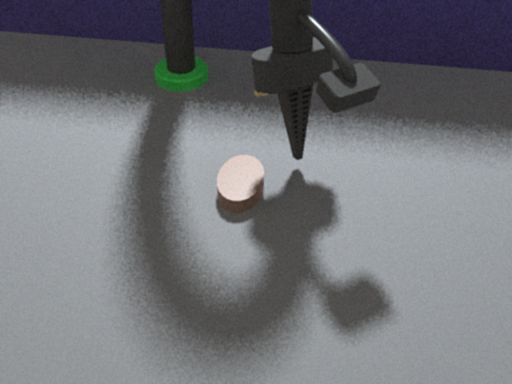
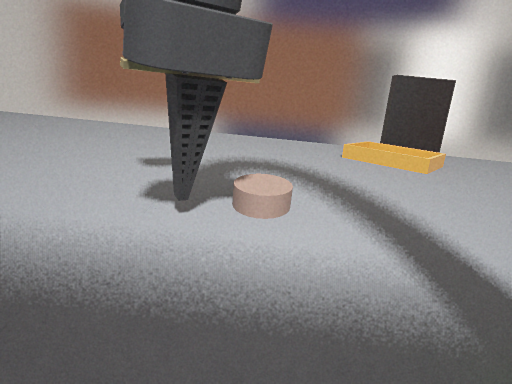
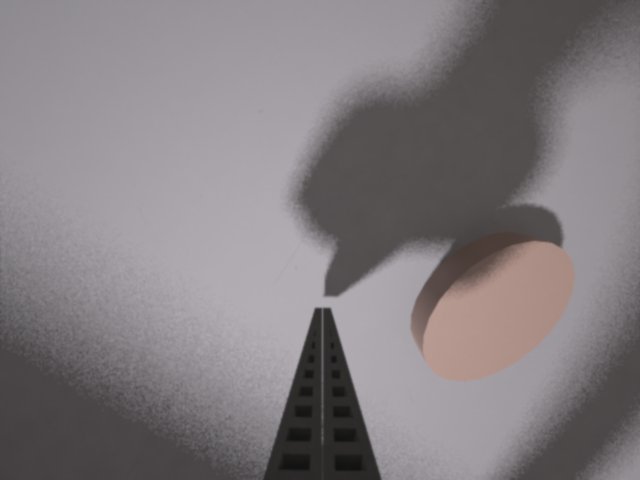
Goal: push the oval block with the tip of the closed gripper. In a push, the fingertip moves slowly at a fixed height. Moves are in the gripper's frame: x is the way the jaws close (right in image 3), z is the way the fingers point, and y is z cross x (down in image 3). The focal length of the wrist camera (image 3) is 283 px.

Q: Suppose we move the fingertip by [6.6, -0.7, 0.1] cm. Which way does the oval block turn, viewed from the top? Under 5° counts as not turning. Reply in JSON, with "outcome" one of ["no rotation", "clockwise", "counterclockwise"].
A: {"outcome": "no rotation"}

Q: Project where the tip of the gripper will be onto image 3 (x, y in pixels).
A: [446, 305]

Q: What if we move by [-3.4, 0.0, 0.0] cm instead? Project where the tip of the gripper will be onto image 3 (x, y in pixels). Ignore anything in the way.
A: [260, 315]

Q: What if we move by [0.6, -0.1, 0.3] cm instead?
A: [333, 311]
